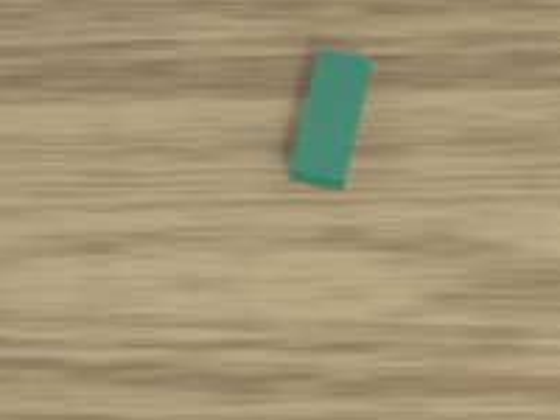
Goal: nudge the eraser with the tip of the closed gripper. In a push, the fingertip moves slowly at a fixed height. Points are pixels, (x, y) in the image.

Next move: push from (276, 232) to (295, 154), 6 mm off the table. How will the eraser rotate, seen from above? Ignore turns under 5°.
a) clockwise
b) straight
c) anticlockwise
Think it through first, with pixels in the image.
In the image, it goes mostly up.
The center of mass is at (331, 119).
The push's line passes left of the center of mass.
Pushing up, left of the center of mass, turns it clockwise.
Answer: a
